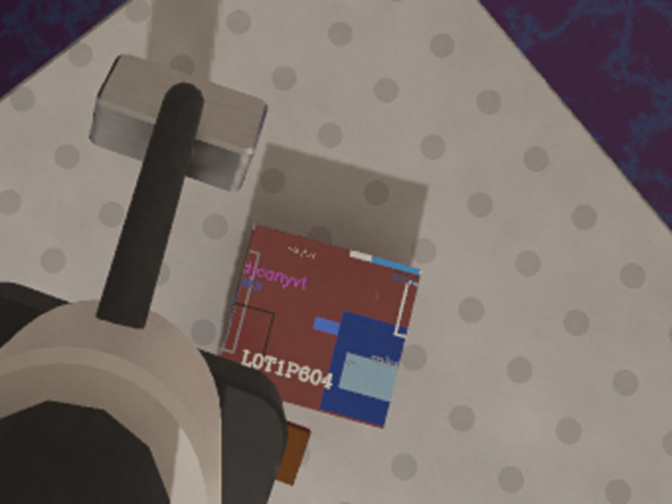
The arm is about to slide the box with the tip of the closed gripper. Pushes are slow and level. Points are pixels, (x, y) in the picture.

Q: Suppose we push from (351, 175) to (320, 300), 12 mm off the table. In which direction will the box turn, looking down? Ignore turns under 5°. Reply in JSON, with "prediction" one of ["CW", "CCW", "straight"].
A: {"prediction": "straight"}
